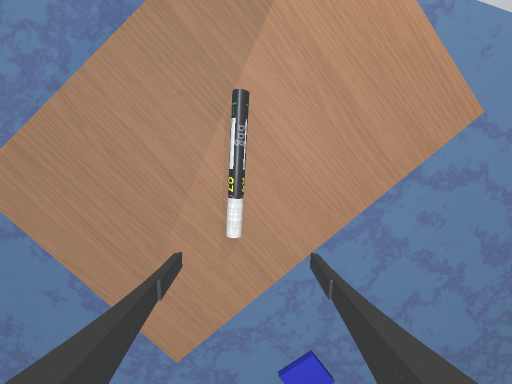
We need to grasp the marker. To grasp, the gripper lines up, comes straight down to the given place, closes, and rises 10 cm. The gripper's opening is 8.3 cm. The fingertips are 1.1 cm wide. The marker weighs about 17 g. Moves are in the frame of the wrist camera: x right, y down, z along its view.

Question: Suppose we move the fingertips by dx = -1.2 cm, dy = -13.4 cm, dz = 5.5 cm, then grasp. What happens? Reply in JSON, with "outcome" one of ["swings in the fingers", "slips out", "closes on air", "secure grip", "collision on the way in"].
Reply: {"outcome": "secure grip"}

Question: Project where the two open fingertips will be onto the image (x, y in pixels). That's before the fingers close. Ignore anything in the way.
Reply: [192, 95] and [281, 98]

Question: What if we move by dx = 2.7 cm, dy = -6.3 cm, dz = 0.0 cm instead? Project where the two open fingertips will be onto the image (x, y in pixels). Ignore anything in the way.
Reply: [224, 161] and [350, 164]

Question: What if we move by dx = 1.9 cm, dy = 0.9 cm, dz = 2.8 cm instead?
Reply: [220, 257] and [323, 258]

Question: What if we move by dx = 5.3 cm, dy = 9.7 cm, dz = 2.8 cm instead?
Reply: [263, 369] and [366, 367]

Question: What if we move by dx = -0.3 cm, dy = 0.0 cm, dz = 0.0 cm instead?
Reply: [178, 259] and [305, 259]

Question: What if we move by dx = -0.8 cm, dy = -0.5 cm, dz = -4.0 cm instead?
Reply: [125, 282] and [317, 281]

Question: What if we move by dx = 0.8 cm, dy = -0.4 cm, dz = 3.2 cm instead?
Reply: [207, 240] and [308, 241]

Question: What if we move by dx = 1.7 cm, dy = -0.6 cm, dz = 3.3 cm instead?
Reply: [219, 237] and [319, 238]
